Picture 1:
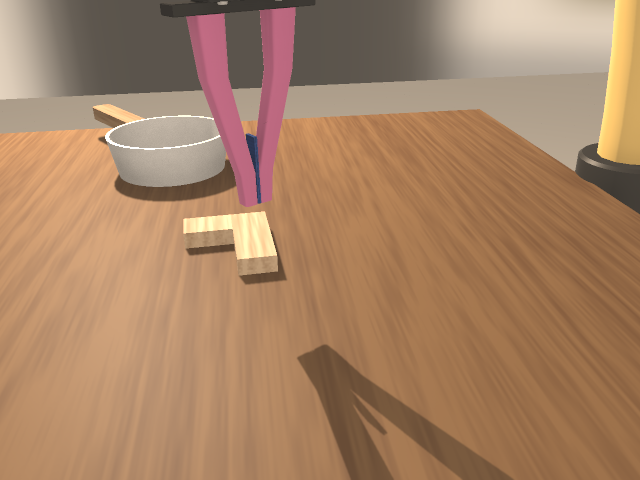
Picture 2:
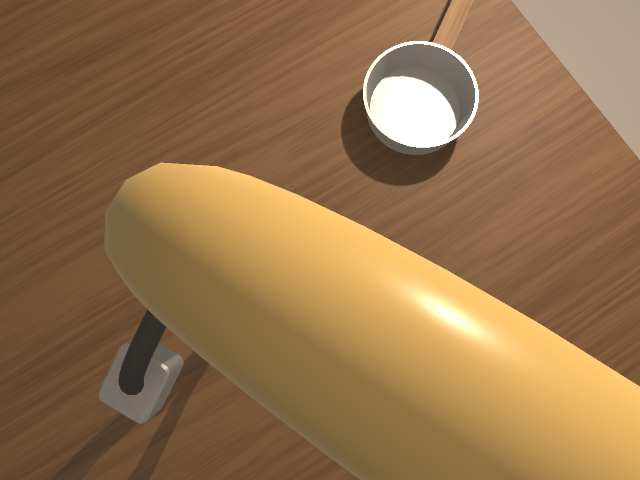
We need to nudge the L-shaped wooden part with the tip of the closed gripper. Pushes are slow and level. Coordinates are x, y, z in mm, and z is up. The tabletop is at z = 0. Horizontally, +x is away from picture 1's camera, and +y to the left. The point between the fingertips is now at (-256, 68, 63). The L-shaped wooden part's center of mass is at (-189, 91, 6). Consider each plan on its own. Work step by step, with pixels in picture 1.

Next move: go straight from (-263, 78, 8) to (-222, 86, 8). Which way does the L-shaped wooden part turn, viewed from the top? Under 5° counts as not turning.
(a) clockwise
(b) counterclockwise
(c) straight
Center of mass: (238, 237)
Path: (244, 284) to (239, 255)
Looking along the push, its line passes 1 mm left of the center of mass.
That leaves almost no lever to turn it.
Answer: c

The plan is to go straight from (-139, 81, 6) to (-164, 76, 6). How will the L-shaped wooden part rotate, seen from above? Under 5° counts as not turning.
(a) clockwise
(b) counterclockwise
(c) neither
Center of mass: (238, 237)
Path: (258, 211) to (261, 223)
Looking along the push, its line passes 20 mm left of the center of mass.
Pushing on the left turns it clockwise.
Answer: a

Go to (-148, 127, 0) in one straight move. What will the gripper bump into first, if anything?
Path of the gripper's tip: (255, 201) to (201, 223)
Height above the table: 63 mm to 0 mm
After 110 mm, a finger hits the L-shaped wooden part at (207, 218).
Answer: The L-shaped wooden part
